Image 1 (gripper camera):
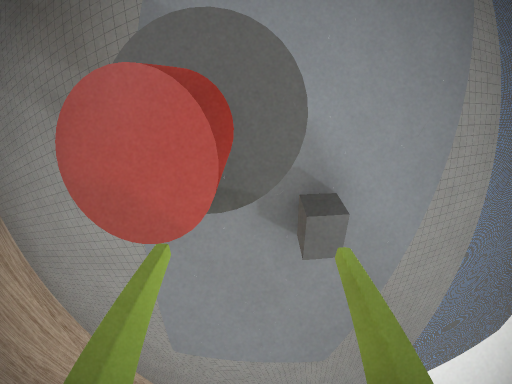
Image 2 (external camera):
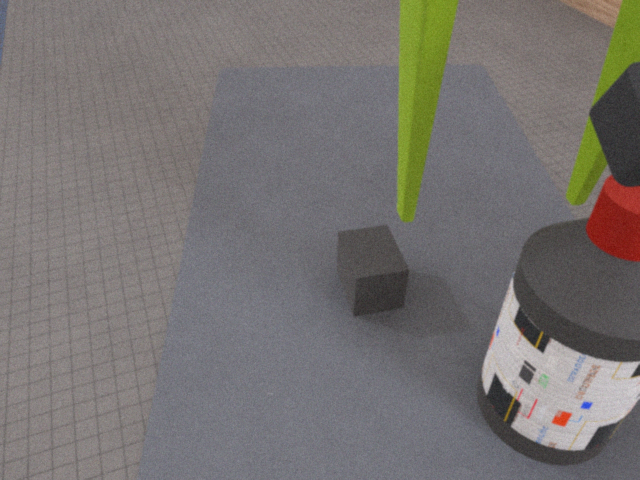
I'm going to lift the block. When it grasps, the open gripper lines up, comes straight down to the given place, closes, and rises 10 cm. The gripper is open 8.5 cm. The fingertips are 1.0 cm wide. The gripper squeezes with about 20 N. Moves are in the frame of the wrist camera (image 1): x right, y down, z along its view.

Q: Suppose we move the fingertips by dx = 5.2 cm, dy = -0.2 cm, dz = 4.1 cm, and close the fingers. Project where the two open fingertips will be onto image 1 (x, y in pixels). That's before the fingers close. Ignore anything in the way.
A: [267, 234] and [381, 232]

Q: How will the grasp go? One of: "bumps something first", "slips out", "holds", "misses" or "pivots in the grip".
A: misses
